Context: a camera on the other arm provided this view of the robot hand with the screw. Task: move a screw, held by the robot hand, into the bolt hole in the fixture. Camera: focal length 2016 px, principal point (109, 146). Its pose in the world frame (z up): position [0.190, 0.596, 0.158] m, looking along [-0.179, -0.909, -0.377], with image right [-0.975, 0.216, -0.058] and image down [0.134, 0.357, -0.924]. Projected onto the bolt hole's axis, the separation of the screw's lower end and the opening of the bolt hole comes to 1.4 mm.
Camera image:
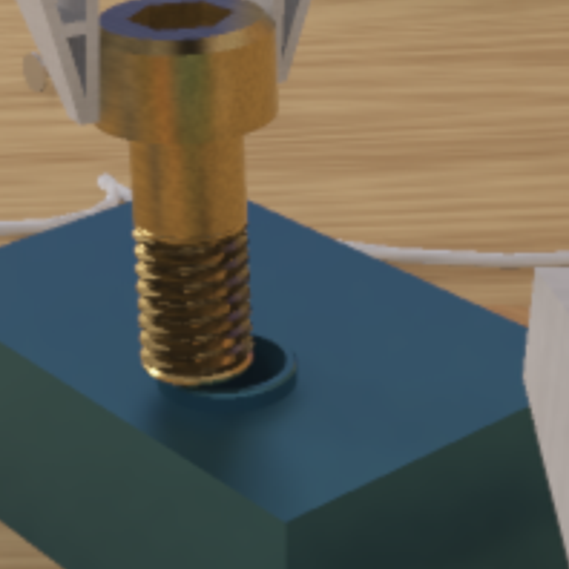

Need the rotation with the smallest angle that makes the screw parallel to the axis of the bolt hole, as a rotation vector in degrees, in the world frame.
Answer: [-2, 0, 0]
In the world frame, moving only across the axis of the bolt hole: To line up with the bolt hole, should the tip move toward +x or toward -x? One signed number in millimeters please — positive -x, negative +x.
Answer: 5
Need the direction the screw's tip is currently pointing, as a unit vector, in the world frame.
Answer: [0.01, 0.04, -1.00]
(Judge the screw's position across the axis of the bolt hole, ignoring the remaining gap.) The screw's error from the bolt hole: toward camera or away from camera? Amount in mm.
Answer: Toward camera, 3 mm.
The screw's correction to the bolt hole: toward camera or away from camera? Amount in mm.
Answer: Away from camera, 3 mm.
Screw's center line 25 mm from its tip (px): (189, 194)
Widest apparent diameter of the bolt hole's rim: 120 px
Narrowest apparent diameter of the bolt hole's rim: 57 px
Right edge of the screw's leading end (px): (249, 360)
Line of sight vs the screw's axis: 63.9°
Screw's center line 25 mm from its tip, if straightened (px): (189, 197)
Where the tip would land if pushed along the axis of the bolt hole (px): (197, 371)
